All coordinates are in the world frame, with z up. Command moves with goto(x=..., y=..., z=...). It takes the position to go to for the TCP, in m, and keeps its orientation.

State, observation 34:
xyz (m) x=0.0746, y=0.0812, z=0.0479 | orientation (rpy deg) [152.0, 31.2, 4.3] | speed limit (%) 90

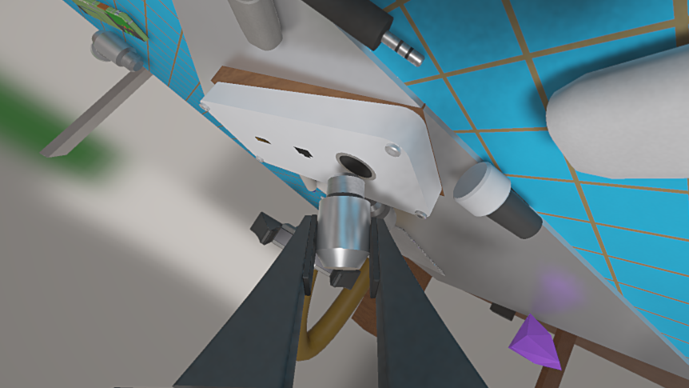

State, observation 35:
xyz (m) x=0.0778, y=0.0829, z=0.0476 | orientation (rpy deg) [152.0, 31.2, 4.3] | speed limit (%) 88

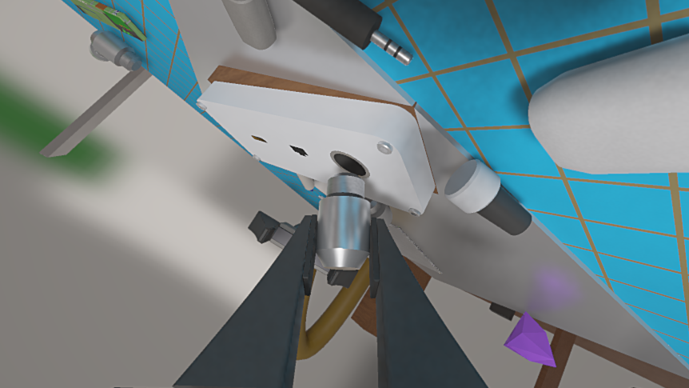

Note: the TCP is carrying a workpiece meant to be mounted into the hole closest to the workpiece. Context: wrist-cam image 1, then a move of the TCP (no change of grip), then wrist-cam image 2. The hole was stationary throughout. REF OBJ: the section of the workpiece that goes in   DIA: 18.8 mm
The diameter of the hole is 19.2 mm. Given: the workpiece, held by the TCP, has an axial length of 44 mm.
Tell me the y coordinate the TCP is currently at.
0.0829

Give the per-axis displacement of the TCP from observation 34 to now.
x=0.0032, y=0.0017, z=-0.0003

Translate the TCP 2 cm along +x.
goto(x=0.0978, y=0.0829, z=0.0476)
